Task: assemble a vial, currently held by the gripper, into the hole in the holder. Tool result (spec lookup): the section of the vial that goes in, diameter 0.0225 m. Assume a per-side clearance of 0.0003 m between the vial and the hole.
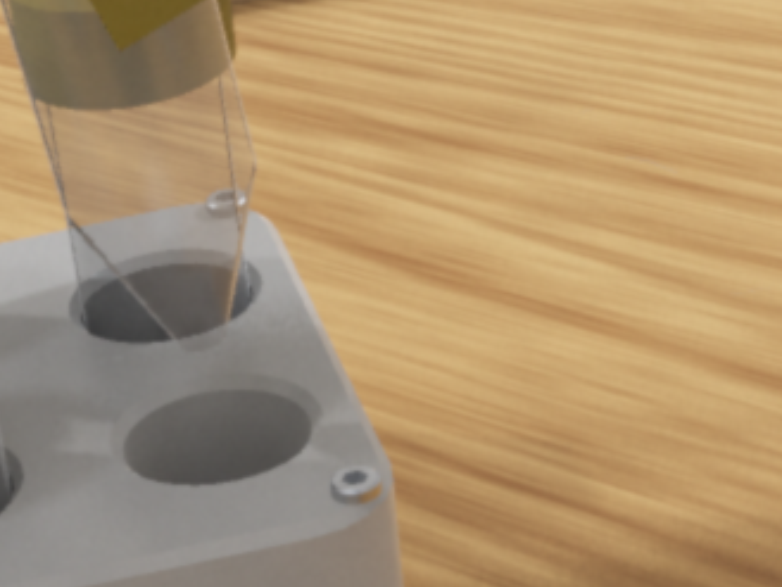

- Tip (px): (203, 338)
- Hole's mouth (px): (215, 427)
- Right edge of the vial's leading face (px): (226, 332)
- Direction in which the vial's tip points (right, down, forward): [0.26, 0.75, 0.60]
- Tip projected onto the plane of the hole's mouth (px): (216, 428)
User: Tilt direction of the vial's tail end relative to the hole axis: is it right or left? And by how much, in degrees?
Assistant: 7 degrees left
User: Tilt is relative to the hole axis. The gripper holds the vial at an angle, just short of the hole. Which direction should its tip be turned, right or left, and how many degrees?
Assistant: Left, 7 degrees
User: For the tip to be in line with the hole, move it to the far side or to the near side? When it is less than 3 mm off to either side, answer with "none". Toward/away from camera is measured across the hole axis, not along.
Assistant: none
